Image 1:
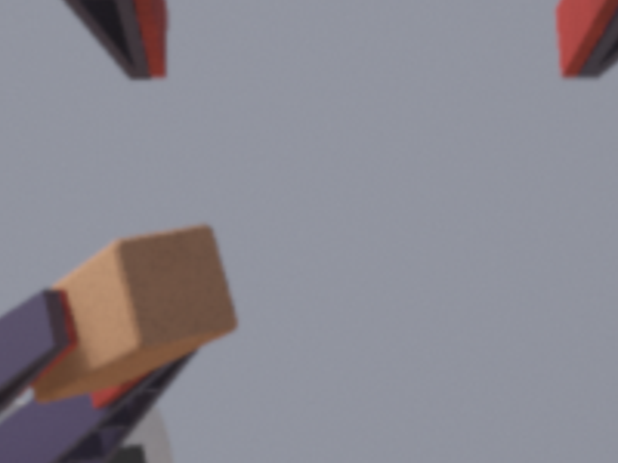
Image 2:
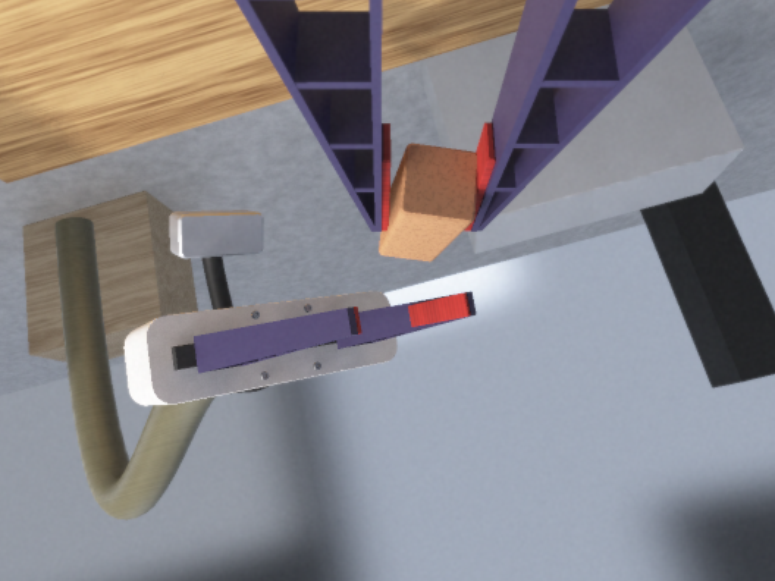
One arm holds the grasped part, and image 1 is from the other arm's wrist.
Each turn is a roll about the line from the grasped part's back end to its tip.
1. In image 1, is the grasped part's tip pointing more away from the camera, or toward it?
toward

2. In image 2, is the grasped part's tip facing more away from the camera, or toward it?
away

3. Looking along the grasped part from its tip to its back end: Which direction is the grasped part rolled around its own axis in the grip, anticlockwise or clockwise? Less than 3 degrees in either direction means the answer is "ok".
anticlockwise
